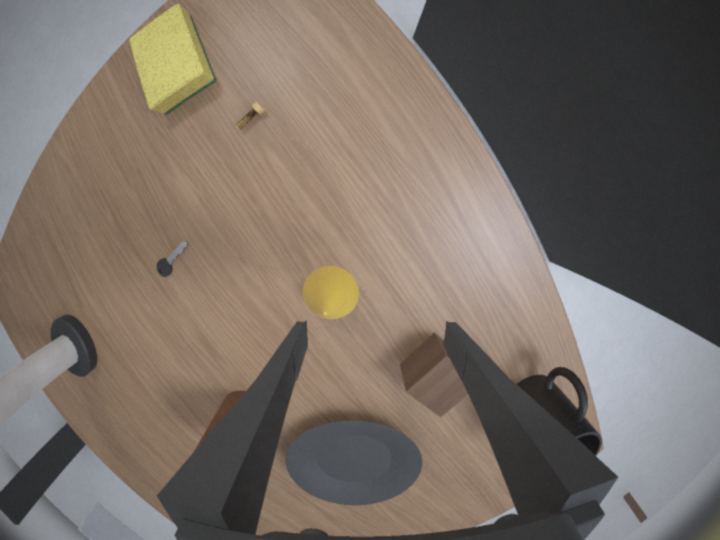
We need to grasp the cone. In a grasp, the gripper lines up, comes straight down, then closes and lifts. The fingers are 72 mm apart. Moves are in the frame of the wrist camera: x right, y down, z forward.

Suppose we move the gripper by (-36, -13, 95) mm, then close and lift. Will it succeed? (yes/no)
no

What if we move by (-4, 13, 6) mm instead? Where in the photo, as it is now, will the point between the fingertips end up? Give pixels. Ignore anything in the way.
(368, 355)

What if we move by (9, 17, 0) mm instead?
(394, 366)

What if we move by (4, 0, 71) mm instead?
(377, 315)

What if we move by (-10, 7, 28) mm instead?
(357, 336)
